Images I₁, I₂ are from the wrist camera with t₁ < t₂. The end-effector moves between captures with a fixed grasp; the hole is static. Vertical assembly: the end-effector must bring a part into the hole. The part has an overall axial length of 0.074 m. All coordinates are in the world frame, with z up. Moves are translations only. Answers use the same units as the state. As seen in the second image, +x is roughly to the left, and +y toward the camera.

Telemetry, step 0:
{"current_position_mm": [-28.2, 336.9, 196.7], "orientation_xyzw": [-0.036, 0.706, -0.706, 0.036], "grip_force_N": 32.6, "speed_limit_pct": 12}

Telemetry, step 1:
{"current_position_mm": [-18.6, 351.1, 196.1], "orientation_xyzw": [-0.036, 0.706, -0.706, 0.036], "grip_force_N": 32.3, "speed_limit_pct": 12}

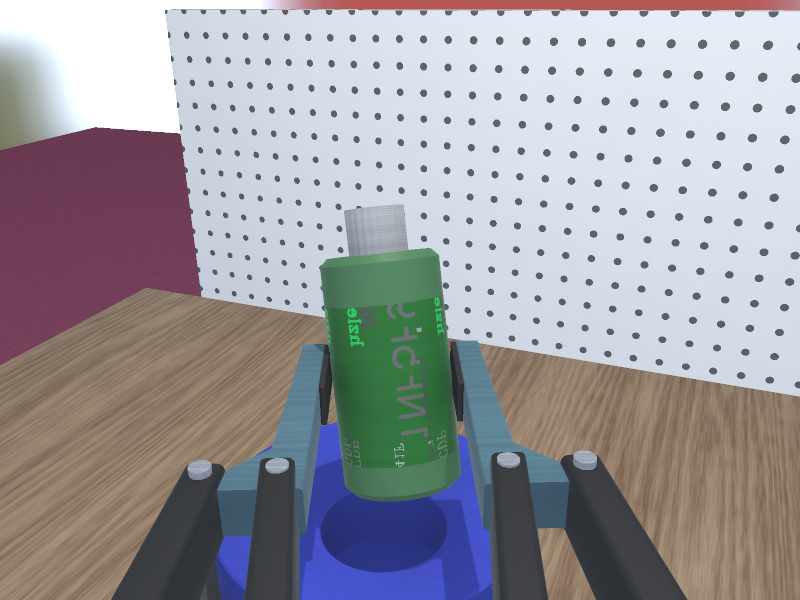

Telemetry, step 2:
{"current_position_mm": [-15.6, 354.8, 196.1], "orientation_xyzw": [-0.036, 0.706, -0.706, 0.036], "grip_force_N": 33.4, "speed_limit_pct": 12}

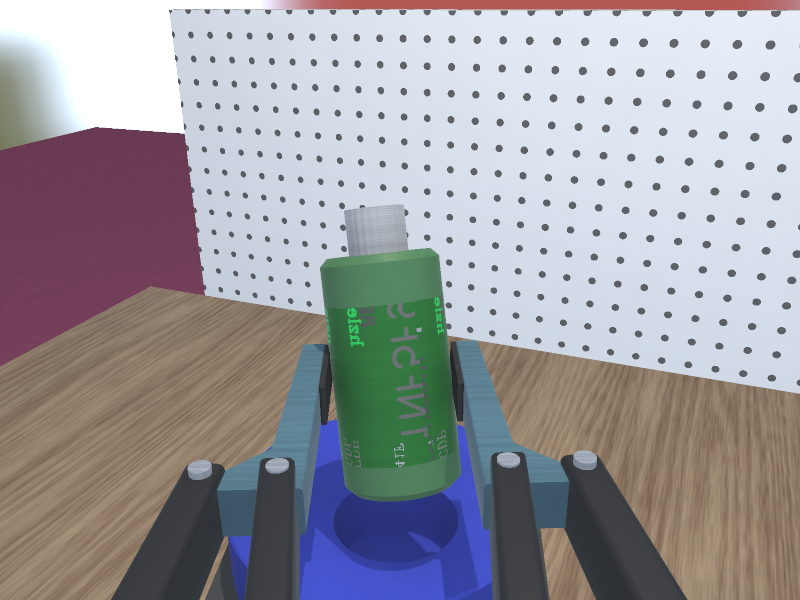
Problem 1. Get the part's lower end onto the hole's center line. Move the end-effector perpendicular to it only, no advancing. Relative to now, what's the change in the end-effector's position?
[2.8, -5.1, 0.0]
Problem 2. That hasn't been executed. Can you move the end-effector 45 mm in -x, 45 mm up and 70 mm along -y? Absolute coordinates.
[-60.6, 284.8, 241.1]
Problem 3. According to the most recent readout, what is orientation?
[-0.036, 0.706, -0.706, 0.036]
